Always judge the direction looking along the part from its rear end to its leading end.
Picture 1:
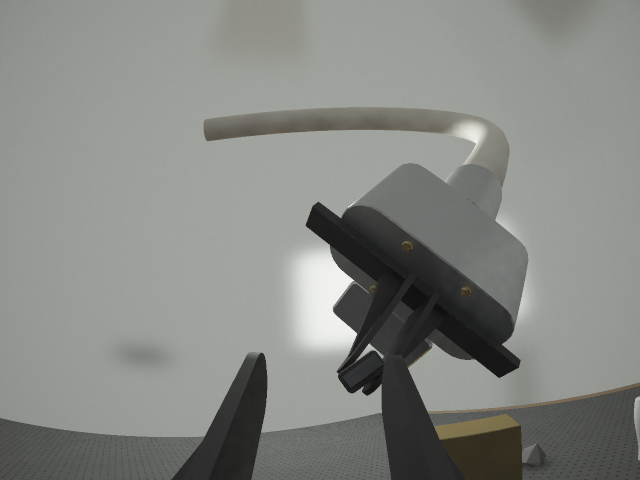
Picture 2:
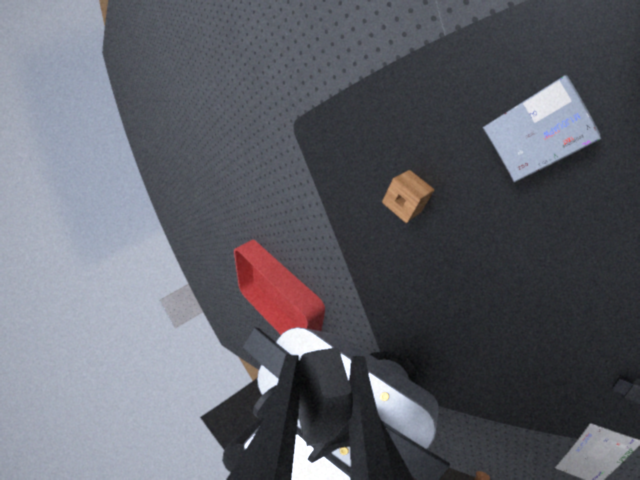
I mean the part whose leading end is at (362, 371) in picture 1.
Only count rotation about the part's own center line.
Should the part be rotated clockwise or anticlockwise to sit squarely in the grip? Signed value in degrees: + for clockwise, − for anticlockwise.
+15
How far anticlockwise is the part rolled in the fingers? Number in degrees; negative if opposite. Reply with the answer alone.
+15
